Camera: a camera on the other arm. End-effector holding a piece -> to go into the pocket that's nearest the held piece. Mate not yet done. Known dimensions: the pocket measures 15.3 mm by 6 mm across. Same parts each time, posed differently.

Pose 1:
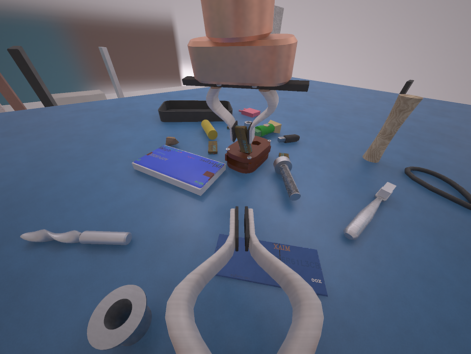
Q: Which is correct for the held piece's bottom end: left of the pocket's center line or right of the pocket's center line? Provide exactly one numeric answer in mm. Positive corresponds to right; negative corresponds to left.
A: 2.4

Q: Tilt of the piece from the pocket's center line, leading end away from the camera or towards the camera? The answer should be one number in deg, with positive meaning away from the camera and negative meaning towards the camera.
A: 6.9
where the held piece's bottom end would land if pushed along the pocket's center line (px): [246, 153]

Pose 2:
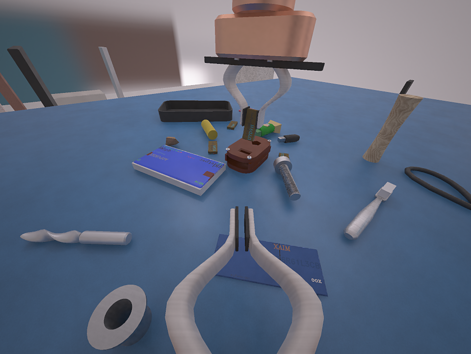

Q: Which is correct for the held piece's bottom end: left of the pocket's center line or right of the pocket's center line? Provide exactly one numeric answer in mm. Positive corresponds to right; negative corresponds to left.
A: 2.7

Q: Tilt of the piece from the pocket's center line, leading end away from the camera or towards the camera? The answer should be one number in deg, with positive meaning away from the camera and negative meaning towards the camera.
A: -9.2
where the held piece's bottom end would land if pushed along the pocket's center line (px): [246, 151]

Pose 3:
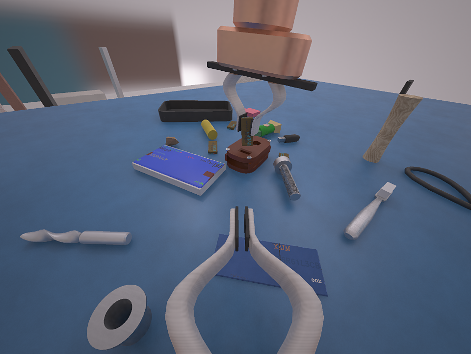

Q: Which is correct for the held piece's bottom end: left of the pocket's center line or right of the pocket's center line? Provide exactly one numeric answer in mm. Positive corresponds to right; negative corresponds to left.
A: 2.5

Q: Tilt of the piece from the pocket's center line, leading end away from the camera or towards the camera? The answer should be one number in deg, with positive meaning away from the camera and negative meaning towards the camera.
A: -2.1
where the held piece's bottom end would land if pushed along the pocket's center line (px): [246, 149]
